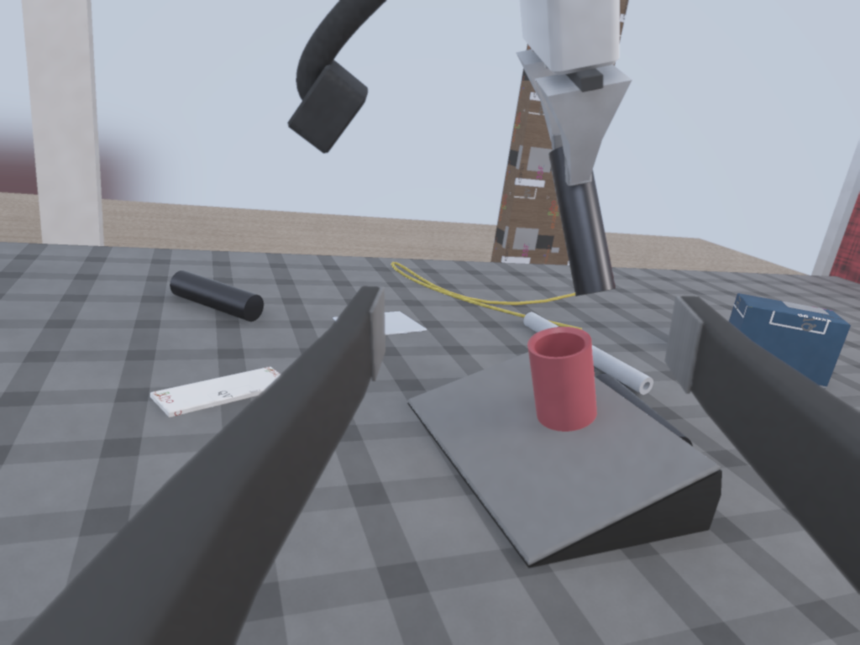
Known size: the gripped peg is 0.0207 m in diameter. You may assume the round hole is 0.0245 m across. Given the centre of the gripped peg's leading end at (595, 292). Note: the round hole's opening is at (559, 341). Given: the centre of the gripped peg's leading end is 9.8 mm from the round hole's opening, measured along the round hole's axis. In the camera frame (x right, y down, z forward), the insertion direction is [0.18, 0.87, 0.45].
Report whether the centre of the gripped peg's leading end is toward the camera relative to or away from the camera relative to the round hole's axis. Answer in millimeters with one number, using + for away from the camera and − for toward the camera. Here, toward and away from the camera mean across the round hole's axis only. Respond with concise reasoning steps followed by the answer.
Tip at (595, 292), round hole at (559, 341)
Gap along the axis ≈ 9.8 mm
Pushed straight in, it lands at (596, 309)
Its miss has a component of 29.6 px away from the camera
Scale that way ≈ 0.95 px/mm
Offset = 29.6 / 0.95 = 31.2 mm
Answer: 31.2

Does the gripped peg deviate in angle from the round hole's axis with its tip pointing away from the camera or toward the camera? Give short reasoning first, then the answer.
If it were straight, the gripped peg would be seen about 64° from end-on
It's seen about 91° from end-on
Its back end leans 91 - 64 = 27° away from the camera, so its tip points toward the camera
Answer: toward

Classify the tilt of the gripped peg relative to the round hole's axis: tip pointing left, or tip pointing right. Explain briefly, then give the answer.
Tip at (595, 292)
50 mm back along its center line: (577, 198)
If it were straight, that would be at (589, 199)
The difference has a component of 10.5 px left
At about 2.07 px/mm, that's 10.5 / 2.07 = 5.1 mm
Its back end leans asin(5.1 / 50) = 6° that way, so its tip points right
Answer: right
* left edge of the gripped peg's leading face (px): (575, 296)
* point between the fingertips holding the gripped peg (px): (571, 170)
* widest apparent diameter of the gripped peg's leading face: 41 px
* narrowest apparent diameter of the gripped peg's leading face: 1 px
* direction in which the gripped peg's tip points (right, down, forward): [0.18, 0.98, -0.02]
